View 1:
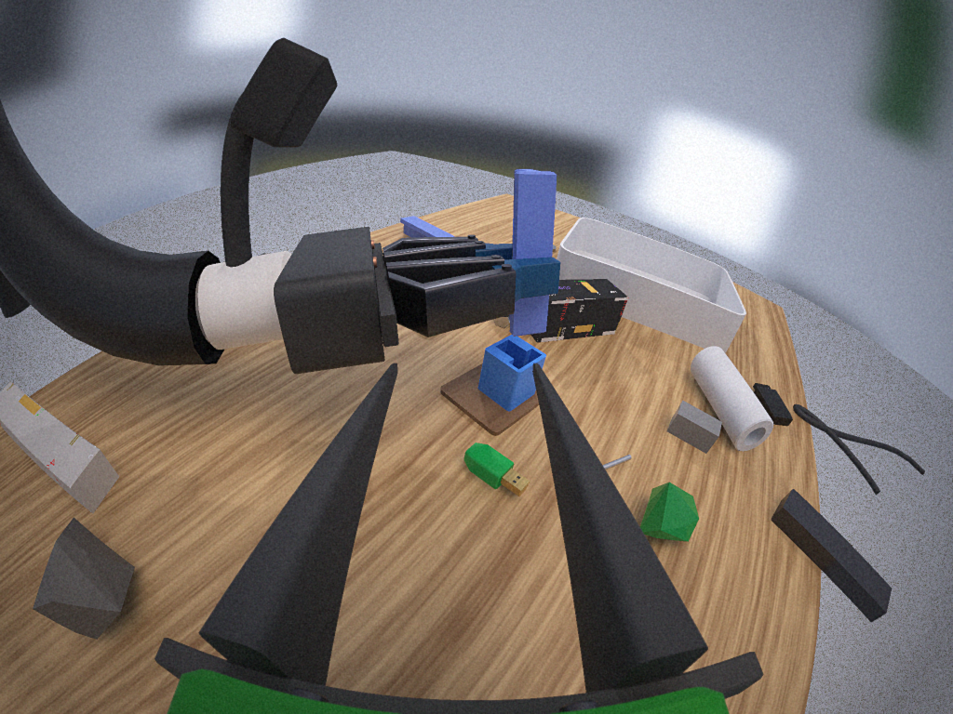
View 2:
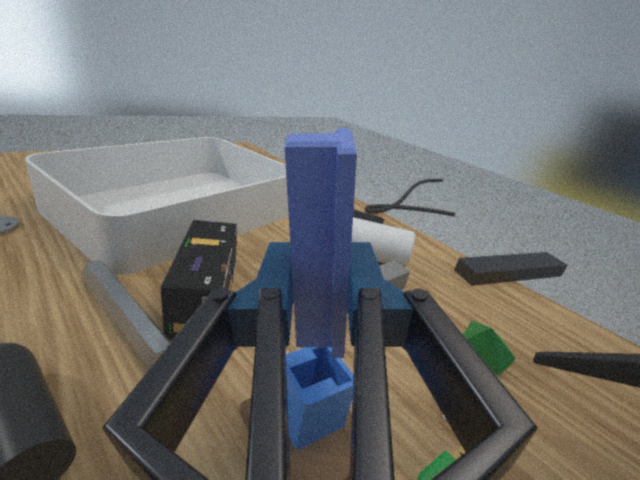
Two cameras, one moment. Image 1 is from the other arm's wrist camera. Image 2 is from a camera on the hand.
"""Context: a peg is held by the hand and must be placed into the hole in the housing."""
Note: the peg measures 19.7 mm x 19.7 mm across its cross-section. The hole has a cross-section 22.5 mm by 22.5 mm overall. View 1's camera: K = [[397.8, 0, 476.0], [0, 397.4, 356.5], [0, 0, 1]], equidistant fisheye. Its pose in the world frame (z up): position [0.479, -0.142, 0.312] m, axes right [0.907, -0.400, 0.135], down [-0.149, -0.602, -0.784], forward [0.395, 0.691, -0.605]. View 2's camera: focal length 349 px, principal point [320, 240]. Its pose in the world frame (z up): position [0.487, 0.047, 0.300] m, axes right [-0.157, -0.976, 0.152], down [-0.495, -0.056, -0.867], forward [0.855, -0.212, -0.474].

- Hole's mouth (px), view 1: [516, 352]
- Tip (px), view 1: [523, 327]
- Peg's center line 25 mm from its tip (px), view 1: [525, 286]
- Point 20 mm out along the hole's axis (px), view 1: [523, 324]
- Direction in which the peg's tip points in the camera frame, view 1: [0.00, 0.86, 0.51]
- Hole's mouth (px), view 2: [317, 369]
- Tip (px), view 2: [319, 340]
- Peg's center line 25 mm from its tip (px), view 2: [319, 297]
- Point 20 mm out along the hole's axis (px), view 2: [324, 336]
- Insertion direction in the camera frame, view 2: [-0.15, 0.87, 0.47]
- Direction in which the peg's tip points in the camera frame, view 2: [0.00, 0.83, 0.57]
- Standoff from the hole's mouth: 16.4 mm
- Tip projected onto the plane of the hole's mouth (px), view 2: [314, 366]
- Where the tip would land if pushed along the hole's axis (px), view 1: [517, 350]
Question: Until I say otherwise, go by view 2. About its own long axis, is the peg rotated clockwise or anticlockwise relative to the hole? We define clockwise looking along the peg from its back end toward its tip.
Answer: Clockwise
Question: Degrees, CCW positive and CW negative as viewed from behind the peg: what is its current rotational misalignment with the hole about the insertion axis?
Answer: -31°
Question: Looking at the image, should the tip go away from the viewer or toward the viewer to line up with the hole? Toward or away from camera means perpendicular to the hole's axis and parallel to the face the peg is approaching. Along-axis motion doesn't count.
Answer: Toward
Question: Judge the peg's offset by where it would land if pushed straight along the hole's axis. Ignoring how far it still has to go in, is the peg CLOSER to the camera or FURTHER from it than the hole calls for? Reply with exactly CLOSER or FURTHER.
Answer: FURTHER
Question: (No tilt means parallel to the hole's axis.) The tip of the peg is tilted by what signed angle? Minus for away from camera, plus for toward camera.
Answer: -7°
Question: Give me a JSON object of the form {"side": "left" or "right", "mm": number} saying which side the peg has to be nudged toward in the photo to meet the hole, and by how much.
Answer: {"side": "right", "mm": 1.6}
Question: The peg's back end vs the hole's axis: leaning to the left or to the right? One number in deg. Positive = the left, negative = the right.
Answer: +8
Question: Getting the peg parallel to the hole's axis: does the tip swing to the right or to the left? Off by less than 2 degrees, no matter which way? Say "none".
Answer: Left
